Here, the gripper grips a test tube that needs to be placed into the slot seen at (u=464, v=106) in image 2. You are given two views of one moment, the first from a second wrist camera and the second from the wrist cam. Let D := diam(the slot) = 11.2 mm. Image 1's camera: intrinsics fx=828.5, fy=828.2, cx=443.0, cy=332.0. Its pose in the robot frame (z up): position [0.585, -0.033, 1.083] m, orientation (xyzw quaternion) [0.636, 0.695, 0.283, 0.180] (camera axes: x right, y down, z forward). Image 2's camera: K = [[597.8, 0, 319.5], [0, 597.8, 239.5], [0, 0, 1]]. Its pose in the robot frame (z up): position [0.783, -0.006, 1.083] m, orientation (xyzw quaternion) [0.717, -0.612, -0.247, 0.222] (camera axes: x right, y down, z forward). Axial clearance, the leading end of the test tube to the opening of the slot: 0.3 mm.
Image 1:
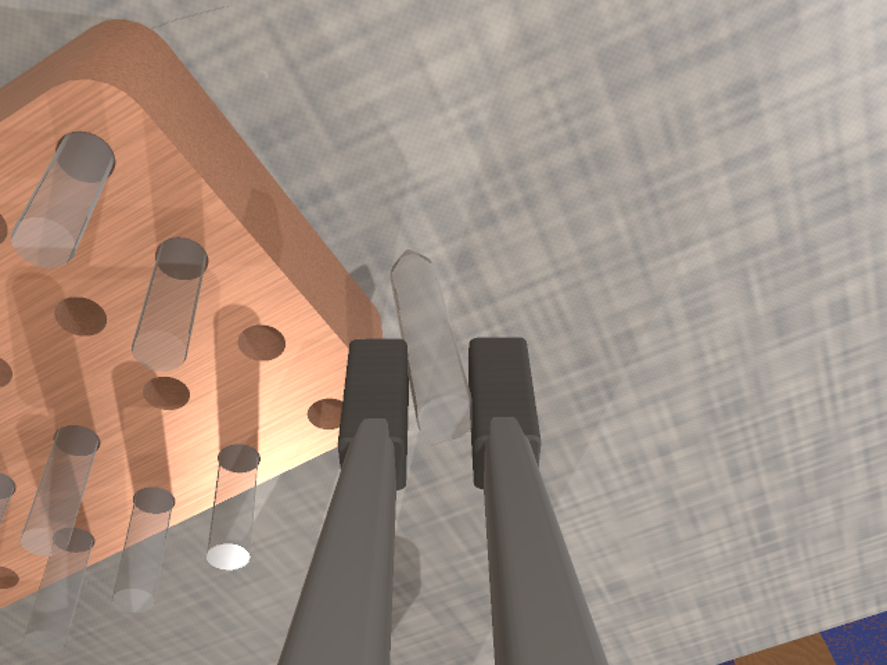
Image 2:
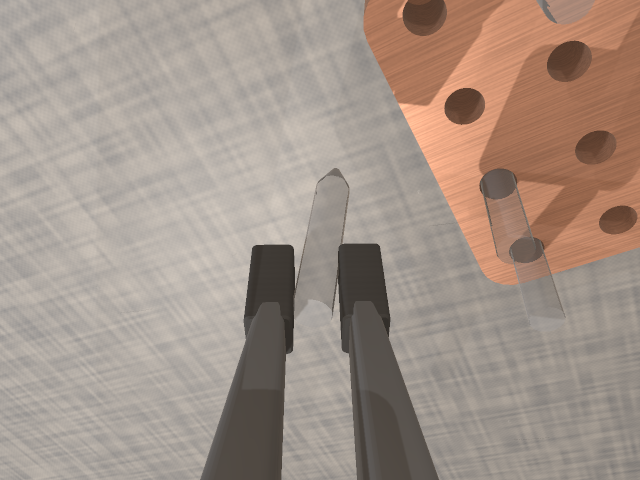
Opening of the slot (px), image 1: [261, 343]
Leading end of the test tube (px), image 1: [408, 254]
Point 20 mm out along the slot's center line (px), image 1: [256, 400]
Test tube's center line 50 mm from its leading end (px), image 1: [440, 392]
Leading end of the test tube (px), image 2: [335, 171]
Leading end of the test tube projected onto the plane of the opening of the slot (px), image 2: [335, 170]
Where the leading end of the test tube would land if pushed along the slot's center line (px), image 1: [408, 253]
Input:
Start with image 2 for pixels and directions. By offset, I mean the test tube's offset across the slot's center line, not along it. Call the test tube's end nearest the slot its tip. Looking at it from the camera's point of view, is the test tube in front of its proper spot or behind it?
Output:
behind
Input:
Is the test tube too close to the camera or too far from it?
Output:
Too far
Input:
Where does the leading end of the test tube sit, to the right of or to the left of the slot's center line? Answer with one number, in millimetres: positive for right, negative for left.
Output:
-38
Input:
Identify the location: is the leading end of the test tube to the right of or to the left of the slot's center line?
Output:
Left
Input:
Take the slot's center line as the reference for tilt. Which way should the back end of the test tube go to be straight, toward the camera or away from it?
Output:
Toward the camera, by 4°.
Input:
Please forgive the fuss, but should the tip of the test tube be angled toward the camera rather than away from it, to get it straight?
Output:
No
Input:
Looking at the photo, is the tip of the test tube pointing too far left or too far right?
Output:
It's pointing too far right.
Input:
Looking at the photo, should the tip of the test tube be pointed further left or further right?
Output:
It should be pointed further left.
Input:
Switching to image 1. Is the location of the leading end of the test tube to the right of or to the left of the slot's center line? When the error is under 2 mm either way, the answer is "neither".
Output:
Right
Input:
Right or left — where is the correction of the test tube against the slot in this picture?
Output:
Left
